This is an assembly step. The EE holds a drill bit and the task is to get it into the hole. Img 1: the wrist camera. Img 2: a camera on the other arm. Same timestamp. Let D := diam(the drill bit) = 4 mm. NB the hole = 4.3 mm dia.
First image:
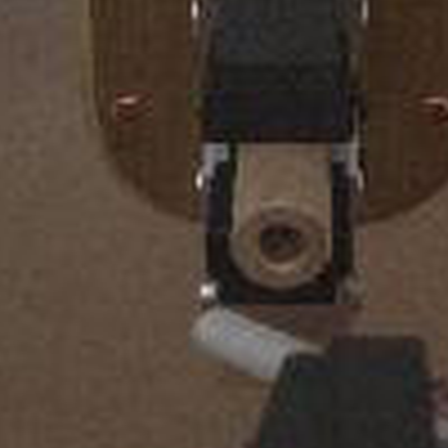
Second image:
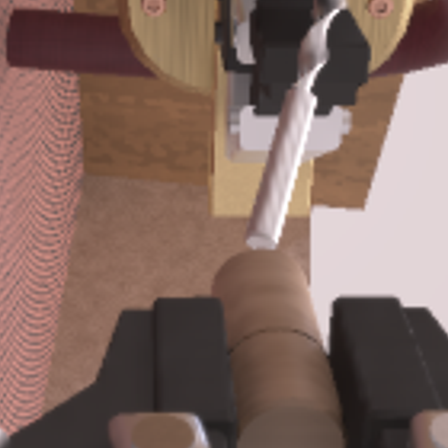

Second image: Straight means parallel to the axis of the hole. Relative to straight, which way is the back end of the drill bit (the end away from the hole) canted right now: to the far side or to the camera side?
Camera side

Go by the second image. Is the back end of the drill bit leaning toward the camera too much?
Yes

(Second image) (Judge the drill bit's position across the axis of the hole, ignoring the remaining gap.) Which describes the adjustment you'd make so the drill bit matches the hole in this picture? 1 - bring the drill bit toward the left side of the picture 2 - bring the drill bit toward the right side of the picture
1

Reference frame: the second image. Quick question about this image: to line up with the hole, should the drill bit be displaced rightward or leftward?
It should be displaced leftward.

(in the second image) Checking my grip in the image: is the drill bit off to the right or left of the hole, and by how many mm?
Right, 1.1 mm

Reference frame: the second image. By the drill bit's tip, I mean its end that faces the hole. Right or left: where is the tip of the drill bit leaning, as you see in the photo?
left

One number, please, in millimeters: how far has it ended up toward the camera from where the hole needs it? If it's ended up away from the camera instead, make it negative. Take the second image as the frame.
-5.8 mm
